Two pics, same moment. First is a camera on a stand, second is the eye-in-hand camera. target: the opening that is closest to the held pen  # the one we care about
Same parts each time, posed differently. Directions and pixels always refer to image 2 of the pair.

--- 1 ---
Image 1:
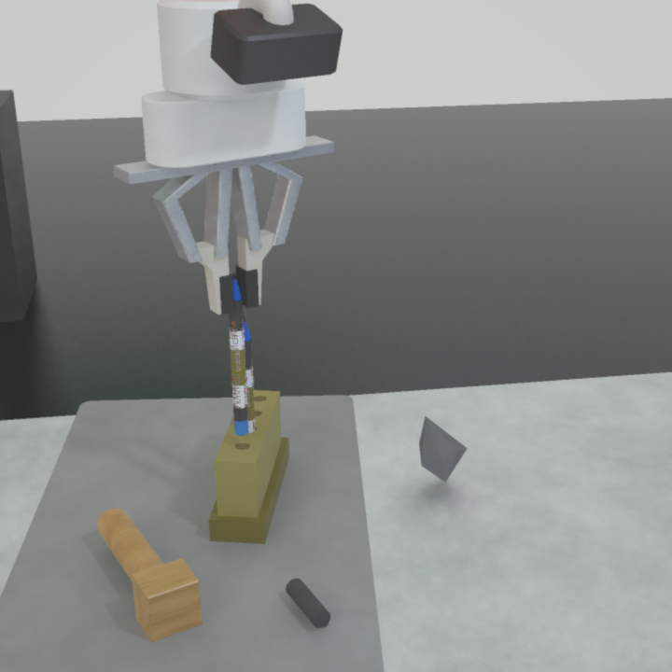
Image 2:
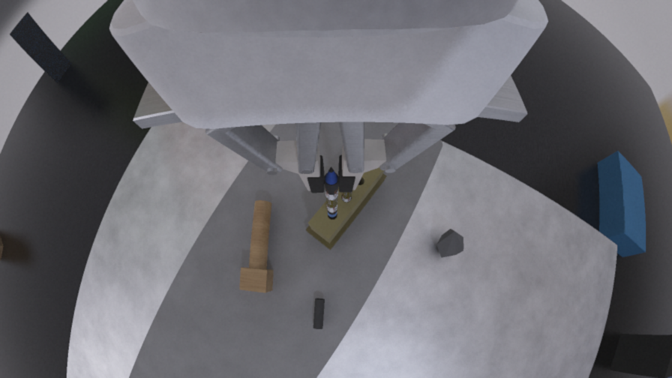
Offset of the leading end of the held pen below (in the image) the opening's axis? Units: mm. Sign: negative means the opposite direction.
0
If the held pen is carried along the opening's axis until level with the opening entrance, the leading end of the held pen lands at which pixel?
(332, 214)

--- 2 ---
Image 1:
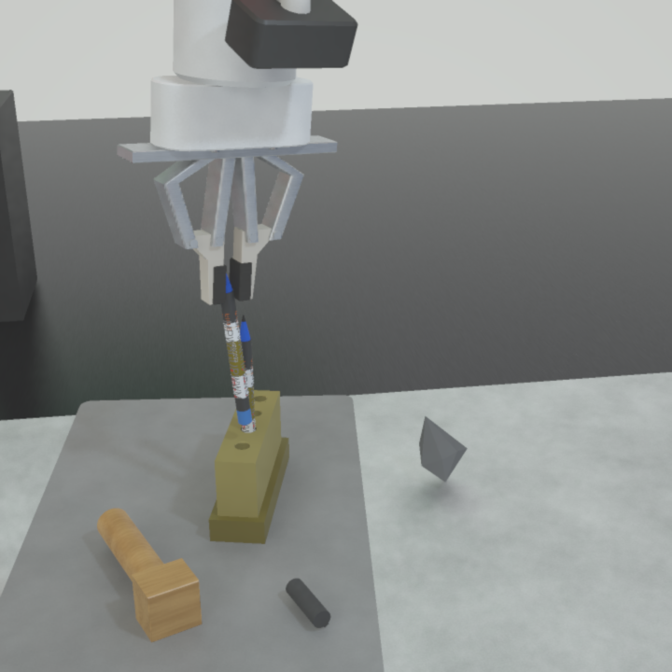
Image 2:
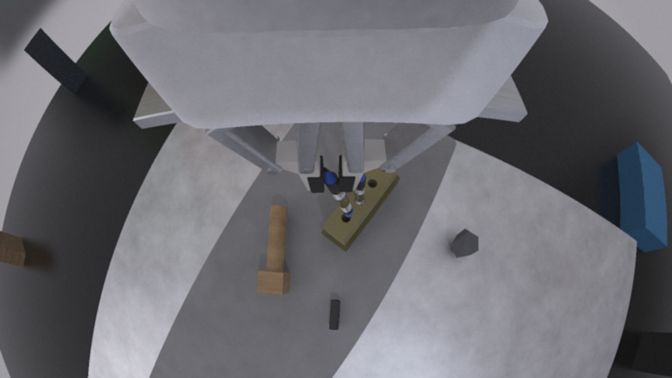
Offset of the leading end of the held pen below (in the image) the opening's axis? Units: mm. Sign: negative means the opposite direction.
-1
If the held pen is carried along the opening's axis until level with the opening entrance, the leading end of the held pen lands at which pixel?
(349, 216)
